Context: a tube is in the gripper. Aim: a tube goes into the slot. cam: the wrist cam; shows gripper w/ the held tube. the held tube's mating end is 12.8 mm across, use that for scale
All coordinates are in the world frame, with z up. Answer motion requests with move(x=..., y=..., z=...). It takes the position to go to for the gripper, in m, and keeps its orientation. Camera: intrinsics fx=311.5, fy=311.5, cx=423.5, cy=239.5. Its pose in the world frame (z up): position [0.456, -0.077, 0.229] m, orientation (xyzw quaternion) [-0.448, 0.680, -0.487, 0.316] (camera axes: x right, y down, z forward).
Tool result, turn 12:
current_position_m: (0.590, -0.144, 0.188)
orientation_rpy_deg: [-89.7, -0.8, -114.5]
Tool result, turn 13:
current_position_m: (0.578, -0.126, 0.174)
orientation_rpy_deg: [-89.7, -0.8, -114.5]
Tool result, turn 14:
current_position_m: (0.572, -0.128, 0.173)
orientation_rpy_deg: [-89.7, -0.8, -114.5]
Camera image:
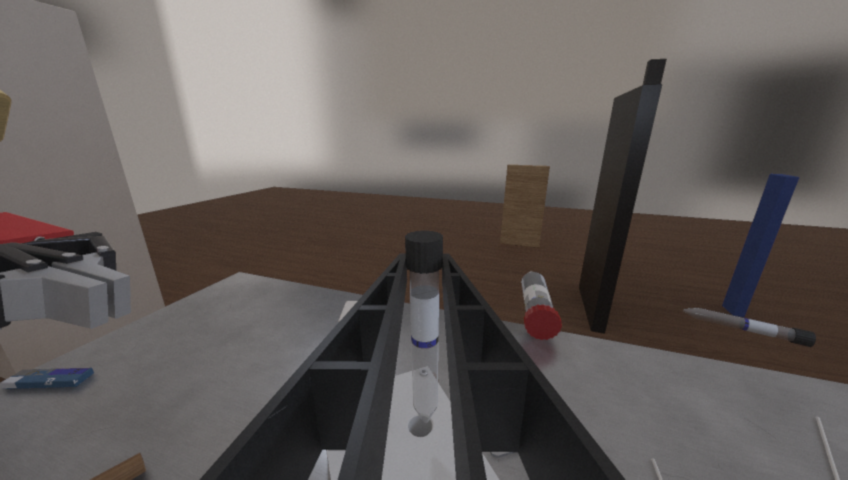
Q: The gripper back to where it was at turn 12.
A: move(x=0.590, y=-0.144, z=0.188)

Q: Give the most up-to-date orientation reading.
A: [-89.7, -0.8, -114.5]

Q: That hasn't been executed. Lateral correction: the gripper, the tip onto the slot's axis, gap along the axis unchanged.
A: move(x=0.580, y=-0.128, z=0.173)
